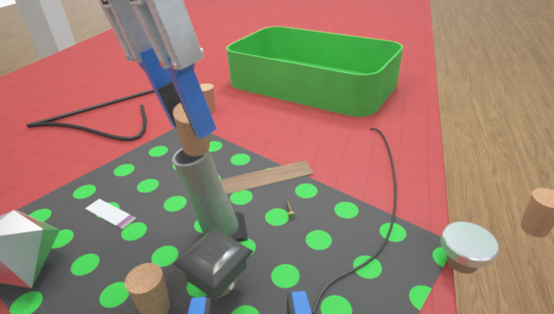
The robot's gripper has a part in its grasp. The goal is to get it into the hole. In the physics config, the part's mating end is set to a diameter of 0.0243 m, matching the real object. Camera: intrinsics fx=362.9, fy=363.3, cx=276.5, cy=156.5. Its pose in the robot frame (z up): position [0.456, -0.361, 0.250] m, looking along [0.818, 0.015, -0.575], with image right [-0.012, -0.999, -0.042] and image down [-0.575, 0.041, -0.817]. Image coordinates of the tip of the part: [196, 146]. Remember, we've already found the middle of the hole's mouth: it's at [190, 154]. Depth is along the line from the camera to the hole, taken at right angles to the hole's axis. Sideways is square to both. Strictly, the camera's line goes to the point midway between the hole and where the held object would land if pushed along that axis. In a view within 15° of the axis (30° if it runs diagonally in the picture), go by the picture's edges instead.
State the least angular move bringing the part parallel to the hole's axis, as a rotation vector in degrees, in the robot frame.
[-14, 11, -2]
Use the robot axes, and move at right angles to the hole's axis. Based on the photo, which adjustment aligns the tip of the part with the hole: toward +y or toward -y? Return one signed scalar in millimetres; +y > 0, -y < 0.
5.4
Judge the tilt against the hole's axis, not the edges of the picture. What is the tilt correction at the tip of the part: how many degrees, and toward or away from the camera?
16° toward the camera
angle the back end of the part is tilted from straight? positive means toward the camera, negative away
+16°
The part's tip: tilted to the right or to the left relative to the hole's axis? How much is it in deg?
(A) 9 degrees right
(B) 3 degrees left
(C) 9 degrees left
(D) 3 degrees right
C
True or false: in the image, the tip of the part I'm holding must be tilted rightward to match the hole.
True
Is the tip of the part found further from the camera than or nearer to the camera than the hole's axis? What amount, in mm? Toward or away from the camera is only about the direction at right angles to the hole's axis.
2.1 mm further
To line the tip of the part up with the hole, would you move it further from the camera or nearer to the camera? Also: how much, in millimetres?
2.1 mm nearer
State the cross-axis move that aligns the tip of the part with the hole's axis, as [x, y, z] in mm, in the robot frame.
[-4.4, 5.4, -0.9]
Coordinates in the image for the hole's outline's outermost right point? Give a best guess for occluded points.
[204, 148]
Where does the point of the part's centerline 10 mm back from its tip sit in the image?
[195, 137]
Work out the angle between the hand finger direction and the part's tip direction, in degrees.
23
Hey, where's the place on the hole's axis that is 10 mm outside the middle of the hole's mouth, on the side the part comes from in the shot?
[186, 144]
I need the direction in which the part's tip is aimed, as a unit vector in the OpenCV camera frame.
[-0.06, 0.67, 0.74]
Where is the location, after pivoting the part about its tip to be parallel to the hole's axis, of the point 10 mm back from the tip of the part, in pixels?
[192, 136]
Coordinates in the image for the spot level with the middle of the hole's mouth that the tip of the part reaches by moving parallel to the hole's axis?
[197, 149]
